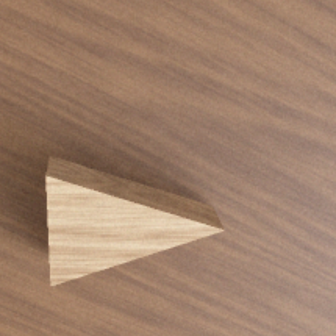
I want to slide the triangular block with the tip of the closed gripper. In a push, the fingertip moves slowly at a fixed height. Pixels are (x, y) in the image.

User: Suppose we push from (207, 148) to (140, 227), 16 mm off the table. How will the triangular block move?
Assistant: It slides, and turns clockwise by about 30° (seen from above).
